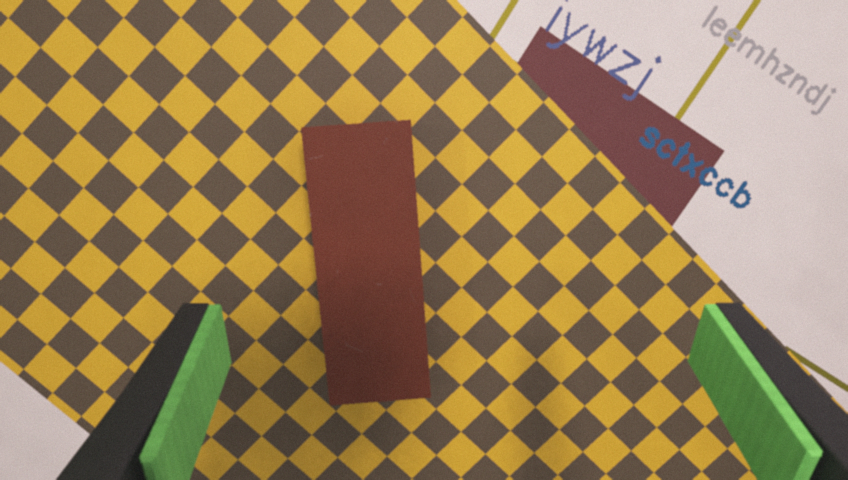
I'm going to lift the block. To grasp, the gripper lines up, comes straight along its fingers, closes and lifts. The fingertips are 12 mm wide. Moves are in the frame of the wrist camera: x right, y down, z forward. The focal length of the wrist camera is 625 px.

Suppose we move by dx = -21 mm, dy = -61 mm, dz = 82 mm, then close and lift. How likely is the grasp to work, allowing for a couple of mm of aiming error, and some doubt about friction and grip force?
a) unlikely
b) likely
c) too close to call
a

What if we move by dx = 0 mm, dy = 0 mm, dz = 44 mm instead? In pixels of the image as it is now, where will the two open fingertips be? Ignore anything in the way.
(286, 305) and (614, 304)

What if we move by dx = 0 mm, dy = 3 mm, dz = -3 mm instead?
(221, 354) and (701, 353)

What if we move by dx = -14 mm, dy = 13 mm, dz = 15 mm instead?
(178, 388) and (588, 386)

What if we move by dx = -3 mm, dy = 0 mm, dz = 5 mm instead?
(221, 328) and (667, 327)
